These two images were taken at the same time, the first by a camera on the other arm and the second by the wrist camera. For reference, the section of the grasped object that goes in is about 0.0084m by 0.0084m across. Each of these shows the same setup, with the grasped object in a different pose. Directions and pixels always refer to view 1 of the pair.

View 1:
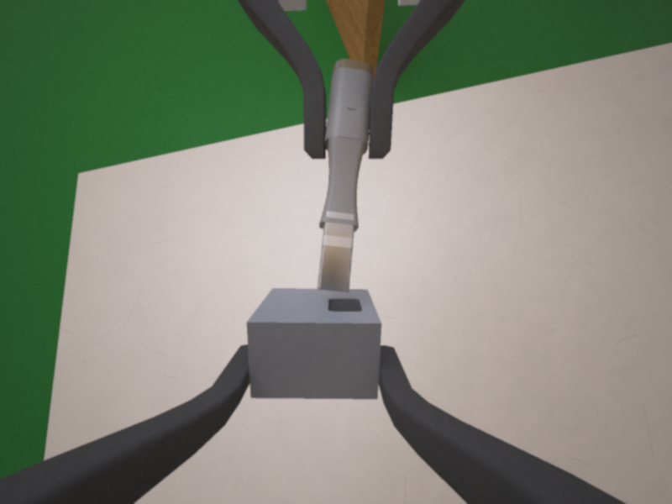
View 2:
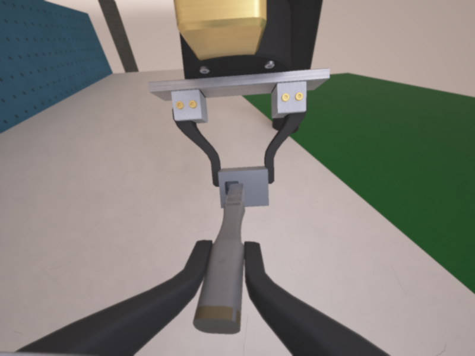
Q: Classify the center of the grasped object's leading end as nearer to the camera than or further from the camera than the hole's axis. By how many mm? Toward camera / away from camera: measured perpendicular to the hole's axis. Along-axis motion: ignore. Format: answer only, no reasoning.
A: Nearer, 0.1 mm

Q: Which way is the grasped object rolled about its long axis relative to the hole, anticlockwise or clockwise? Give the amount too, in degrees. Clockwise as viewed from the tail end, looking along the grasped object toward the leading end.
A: Anticlockwise, 4 degrees

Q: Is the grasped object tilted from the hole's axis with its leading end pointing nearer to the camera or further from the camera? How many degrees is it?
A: Nearer, 19 degrees
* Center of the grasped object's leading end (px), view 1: [332, 290]
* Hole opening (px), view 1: [344, 304]
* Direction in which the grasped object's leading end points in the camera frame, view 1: [-0.09, 0.98, -0.15]

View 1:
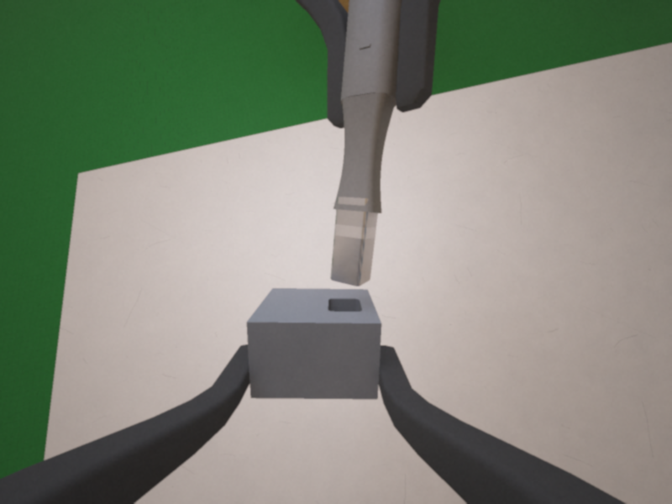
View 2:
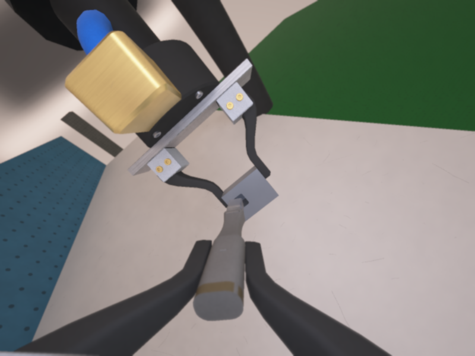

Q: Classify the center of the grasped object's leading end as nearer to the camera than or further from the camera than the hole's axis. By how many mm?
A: Nearer, 1.9 mm

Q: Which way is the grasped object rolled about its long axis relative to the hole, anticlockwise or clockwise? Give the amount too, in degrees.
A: Clockwise, 29 degrees

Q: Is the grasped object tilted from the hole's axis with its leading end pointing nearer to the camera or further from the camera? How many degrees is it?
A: Nearer, 1 degree
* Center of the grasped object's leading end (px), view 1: [350, 280]
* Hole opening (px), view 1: [344, 304]
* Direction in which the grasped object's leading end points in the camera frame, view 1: [-0.09, 0.98, 0.16]

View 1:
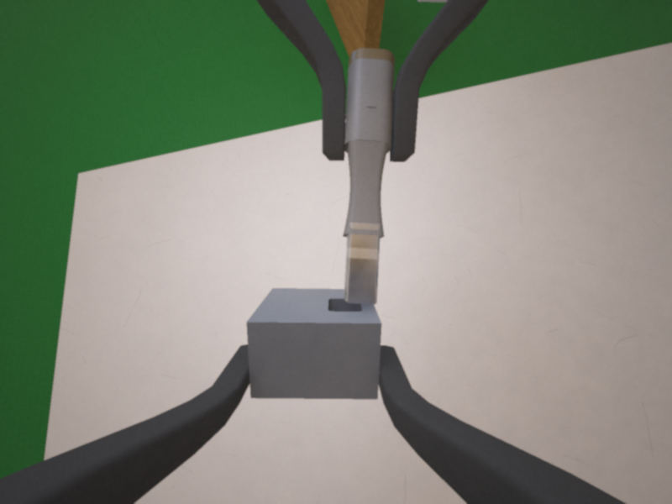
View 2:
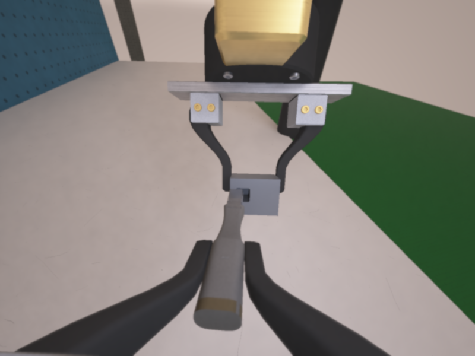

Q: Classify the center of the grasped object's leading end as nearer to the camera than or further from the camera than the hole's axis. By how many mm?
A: Nearer, 0.1 mm

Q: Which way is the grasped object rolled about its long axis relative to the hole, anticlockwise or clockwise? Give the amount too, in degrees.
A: 0 degrees

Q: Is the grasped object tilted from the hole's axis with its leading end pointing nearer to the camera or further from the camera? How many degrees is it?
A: Nearer, 13 degrees
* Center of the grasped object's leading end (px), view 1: [359, 301]
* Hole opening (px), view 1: [344, 304]
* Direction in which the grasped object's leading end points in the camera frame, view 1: [-0.05, 1.00, -0.05]

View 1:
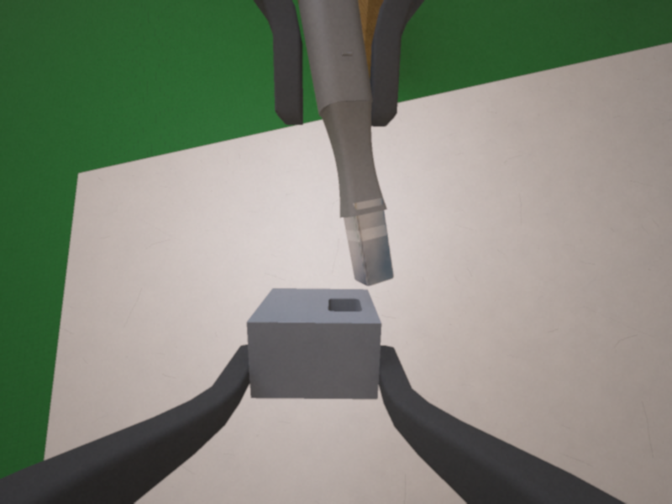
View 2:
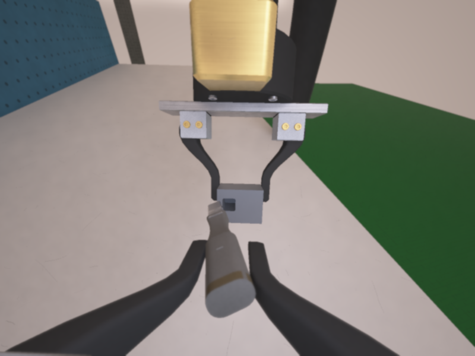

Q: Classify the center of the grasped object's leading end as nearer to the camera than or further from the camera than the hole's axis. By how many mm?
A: Further, 1.0 mm

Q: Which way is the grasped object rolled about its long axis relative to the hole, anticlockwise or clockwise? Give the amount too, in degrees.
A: Anticlockwise, 21 degrees

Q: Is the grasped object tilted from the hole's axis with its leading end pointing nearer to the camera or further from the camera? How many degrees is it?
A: Further, 2 degrees
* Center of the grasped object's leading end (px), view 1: [373, 279]
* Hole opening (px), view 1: [344, 304]
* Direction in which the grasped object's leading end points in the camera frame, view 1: [0.18, 0.97, 0.19]

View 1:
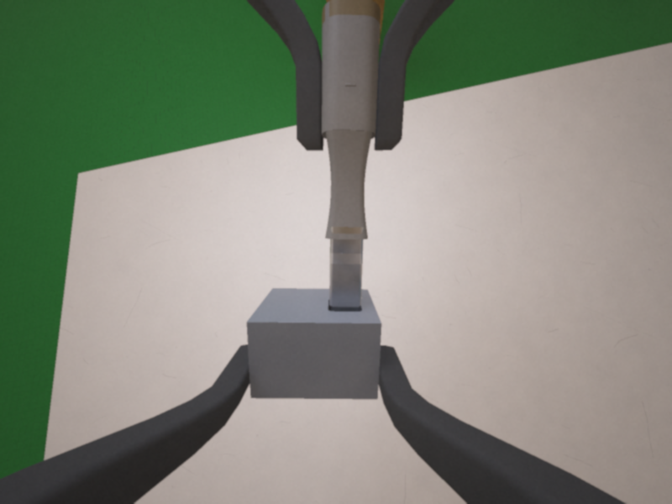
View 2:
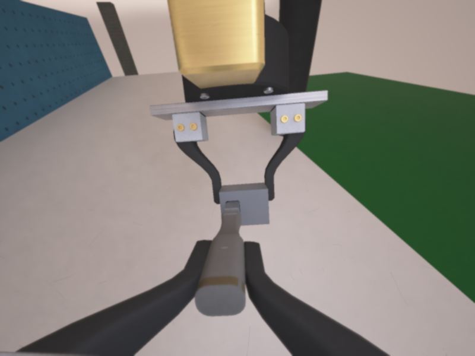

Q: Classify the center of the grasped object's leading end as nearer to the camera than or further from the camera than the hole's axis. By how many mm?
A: Further, 0.2 mm

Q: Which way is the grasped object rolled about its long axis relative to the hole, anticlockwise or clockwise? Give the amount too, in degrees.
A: 0 degrees

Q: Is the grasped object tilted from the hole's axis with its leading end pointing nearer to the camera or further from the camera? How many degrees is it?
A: 0 degrees
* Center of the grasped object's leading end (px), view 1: [344, 301]
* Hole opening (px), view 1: [344, 304]
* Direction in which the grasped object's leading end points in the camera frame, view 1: [-0.02, 0.98, 0.18]

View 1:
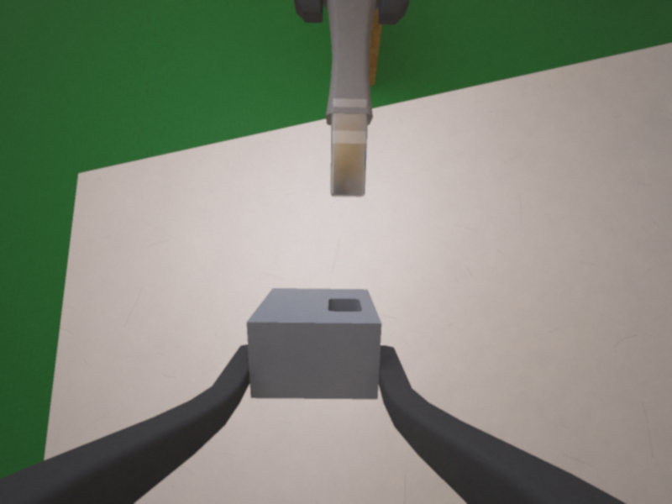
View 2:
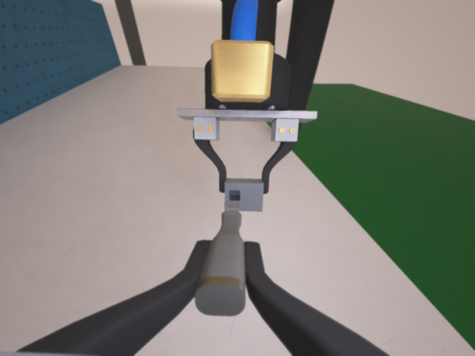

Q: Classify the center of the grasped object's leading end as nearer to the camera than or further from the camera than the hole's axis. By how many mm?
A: 0.0 mm

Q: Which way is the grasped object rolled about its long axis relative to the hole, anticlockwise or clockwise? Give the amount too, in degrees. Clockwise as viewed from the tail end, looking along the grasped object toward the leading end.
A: 0 degrees

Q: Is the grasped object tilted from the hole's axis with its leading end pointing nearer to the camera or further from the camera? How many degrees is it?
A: 0 degrees
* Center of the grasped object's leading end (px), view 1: [347, 196]
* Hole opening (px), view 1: [344, 304]
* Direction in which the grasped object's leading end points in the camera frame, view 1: [-0.02, 0.98, 0.18]
